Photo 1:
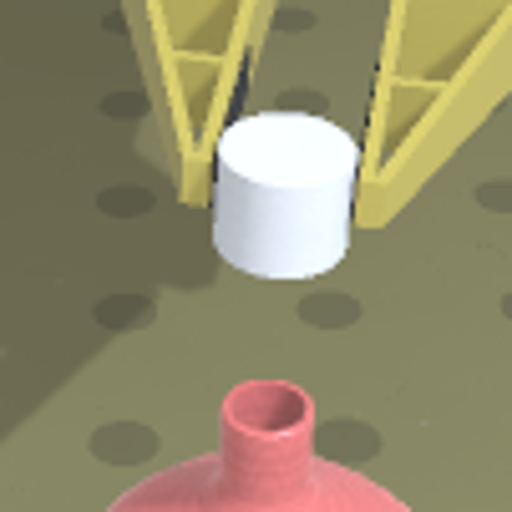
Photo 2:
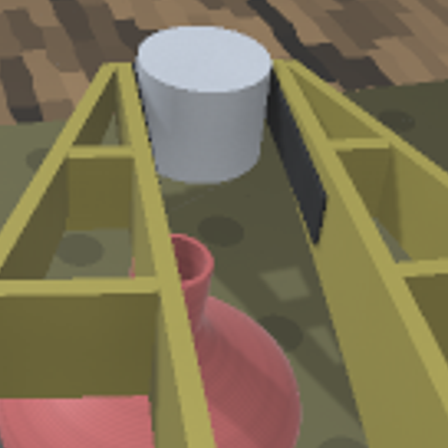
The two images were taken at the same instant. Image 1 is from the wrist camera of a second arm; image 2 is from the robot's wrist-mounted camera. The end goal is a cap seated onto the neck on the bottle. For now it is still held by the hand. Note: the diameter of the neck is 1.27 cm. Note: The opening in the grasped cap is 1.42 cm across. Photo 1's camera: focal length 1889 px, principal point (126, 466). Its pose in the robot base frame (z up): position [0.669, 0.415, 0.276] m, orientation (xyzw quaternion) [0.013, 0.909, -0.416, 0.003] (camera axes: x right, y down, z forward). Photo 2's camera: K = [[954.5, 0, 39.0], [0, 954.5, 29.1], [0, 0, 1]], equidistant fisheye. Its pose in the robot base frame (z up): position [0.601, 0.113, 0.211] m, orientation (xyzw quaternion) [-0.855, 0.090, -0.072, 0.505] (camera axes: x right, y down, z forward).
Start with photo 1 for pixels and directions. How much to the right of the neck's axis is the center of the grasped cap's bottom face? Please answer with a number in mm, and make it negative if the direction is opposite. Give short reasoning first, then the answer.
Leading end at (279, 241), neck at (267, 406)
Gap along the axis ≈ 24.5 mm
Pushed straight on, it lands at (273, 388)
Its miss has a component of 4.6 px right
Scale that way ≈ 7.25 px/mm
Offset = 4.6 / 7.25 = 0.6 mm
So: +0.6

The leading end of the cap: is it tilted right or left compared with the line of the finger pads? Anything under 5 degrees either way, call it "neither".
neither

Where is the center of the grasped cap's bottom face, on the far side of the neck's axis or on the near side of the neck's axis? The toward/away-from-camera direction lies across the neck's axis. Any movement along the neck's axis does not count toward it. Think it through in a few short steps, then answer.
Photo 1: leading end at (279, 241), neck at (267, 406)
Photo 2: leading end at (196, 146), neck at (173, 258)
Let g be the gap along the axis, d the offset away from photo 1's camera, and s the offset to the right in photo 1
s ≈ 0.6 mm
In photo 1 it looks 21.6 mm out along the axis: 0.78 g + 0.63 d = 21.6
In photo 2 it looks 15.5 mm out along the axis: 0.75 g - 0.63 d - 0.22 s = 15.5
Solving: g = 24.3 mm, d = 4.2 mm
So: far side
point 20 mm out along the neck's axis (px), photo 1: (272, 287)
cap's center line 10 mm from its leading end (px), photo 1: (285, 176)
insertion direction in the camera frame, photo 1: [0.02, 0.76, 0.65]
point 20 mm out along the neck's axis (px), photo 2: (189, 154)
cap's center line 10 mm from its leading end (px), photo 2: (202, 83)
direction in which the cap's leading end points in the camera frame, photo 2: [0.01, 0.88, 0.47]
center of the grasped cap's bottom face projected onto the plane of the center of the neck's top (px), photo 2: (175, 277)
